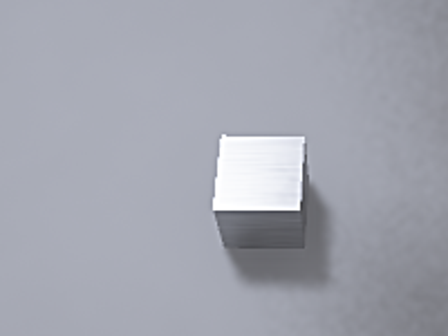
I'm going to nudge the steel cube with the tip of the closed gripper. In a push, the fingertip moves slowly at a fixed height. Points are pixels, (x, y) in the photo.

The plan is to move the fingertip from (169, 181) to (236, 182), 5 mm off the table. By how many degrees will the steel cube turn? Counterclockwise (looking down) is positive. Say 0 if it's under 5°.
-15
